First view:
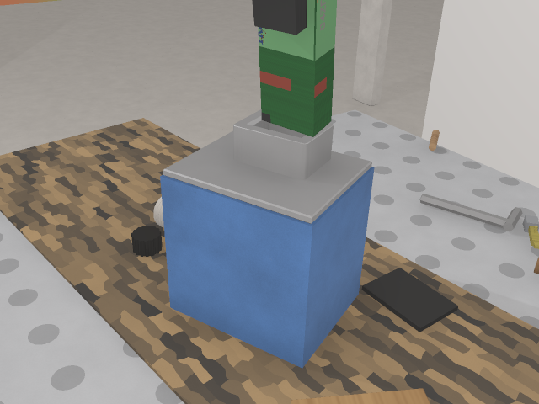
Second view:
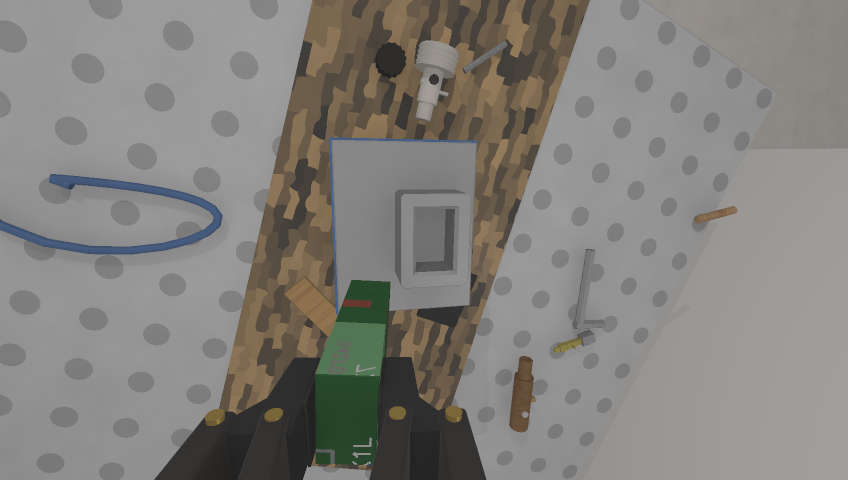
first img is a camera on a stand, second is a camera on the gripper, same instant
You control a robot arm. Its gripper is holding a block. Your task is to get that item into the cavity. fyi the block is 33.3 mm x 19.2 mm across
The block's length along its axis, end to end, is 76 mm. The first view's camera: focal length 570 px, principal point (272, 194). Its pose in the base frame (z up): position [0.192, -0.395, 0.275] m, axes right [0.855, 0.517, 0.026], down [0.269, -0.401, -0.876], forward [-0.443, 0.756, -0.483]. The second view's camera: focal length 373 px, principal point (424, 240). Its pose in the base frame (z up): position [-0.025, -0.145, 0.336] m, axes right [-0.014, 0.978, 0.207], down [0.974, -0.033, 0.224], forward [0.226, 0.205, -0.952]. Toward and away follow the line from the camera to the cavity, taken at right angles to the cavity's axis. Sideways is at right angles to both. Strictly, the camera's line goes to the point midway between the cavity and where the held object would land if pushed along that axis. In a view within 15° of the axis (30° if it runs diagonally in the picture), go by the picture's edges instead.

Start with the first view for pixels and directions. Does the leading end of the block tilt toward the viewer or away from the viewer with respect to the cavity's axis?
Away
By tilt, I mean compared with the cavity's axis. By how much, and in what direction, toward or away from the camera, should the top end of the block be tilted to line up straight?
9° away from the camera
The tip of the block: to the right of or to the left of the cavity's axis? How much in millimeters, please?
7.3 mm right
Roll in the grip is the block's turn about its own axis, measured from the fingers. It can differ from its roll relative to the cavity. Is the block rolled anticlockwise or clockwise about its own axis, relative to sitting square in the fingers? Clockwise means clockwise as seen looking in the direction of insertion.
Clockwise
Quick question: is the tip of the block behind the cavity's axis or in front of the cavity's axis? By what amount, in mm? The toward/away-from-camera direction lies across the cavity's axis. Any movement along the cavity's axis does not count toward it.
48.5 mm in front
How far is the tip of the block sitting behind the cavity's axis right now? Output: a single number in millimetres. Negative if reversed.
-48.5
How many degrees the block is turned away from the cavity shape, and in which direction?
3° clockwise
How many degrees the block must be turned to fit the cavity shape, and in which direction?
3° counterclockwise
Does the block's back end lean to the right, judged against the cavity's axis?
No
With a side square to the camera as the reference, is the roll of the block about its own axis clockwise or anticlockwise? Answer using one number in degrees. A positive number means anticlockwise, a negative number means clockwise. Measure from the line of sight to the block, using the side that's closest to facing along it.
-32
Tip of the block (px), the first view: (296, 121)
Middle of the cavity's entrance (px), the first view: (283, 124)
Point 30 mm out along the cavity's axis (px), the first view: (285, 79)
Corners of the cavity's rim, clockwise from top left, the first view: (250, 123), (268, 113), (316, 125), (300, 136)
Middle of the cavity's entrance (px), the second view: (435, 241)
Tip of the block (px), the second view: (370, 311)
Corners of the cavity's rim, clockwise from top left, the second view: (416, 210), (455, 209), (453, 271), (416, 273)
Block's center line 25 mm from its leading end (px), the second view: (364, 336)
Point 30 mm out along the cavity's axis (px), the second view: (450, 255)
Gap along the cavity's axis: 21.6 mm
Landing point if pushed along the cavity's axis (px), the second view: (367, 295)
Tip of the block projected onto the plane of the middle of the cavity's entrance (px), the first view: (294, 156)
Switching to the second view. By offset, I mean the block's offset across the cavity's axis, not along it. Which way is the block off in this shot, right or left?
It's off to the left.
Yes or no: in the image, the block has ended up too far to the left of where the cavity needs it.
Yes
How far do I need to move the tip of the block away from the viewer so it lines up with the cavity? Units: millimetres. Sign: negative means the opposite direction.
-10.0
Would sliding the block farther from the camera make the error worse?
Yes
